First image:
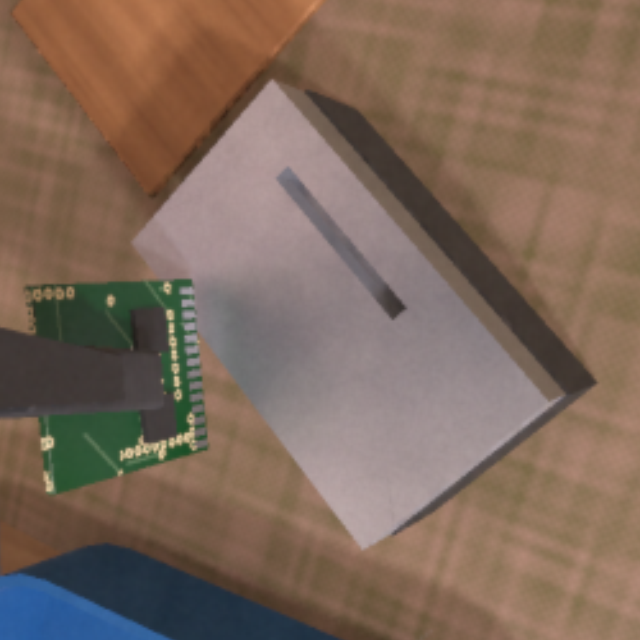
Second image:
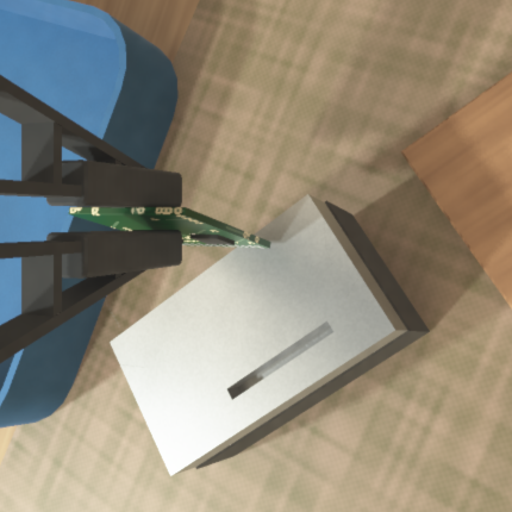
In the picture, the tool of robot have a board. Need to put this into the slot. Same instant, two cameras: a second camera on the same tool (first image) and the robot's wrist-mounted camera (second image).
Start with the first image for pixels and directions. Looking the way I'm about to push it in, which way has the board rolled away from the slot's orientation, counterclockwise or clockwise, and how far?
Clockwise, 37°.
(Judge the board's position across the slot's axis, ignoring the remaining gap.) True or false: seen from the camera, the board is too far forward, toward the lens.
False
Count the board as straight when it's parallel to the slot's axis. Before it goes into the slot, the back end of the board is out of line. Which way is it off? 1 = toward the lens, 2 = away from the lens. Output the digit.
2
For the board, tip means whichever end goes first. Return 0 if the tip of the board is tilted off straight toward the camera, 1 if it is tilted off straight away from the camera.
0
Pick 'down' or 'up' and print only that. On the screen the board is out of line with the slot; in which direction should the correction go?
up
